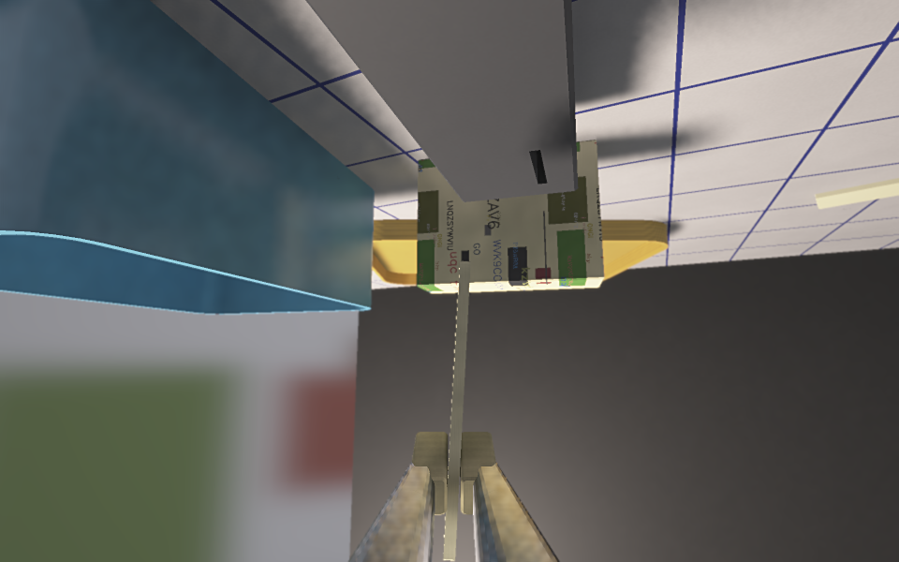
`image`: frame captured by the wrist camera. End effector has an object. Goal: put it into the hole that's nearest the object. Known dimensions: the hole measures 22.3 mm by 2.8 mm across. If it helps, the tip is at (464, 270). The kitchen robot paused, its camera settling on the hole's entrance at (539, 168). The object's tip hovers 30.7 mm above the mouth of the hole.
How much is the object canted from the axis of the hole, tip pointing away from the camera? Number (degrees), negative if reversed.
-0.5

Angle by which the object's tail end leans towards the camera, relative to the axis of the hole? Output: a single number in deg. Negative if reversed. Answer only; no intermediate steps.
-0.5

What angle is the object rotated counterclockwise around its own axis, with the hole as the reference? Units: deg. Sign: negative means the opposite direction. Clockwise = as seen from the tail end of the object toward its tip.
-16.5

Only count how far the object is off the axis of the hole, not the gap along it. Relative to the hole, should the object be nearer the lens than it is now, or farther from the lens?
Farther

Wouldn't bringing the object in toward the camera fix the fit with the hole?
No
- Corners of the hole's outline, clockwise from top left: (529, 151), (540, 149), (547, 183), (537, 184)
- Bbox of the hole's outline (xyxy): [529, 149, 547, 184]
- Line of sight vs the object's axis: 79.6°
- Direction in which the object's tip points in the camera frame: [0.06, -0.99, 0.15]
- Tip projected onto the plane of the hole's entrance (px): (463, 151)
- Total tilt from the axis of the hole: 3.4°
